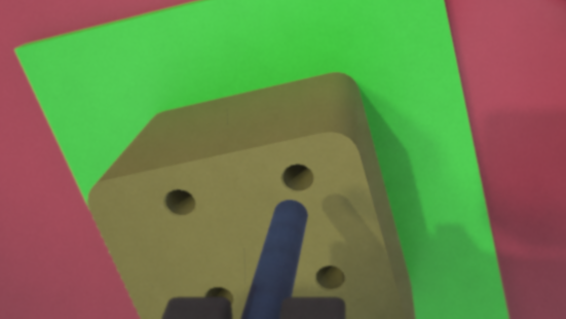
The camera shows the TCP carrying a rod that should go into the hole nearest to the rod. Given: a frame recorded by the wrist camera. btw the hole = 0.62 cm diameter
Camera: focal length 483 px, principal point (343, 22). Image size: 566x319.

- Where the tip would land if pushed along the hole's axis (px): (301, 162)
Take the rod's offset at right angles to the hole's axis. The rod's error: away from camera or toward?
Toward the camera.
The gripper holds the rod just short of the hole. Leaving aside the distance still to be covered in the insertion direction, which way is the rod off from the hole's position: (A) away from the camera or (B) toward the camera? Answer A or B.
B
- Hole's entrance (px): (298, 178)
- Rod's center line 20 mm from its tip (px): (265, 314)
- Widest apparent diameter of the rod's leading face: 34 px
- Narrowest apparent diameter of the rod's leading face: 29 px
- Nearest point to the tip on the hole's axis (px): (287, 231)
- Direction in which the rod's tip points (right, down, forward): [0.06, -0.26, 0.96]
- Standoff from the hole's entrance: 15 mm
